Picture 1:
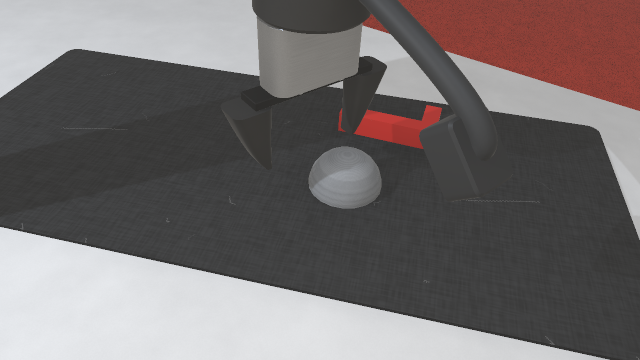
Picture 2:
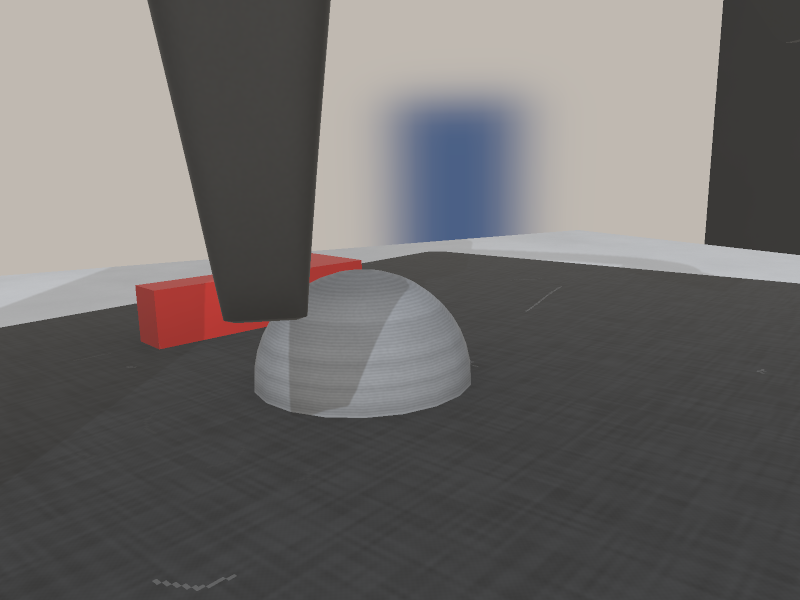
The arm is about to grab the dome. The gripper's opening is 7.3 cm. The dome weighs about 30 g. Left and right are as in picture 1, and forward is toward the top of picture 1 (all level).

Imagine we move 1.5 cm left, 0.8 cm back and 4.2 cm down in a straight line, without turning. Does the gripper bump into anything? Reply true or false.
true
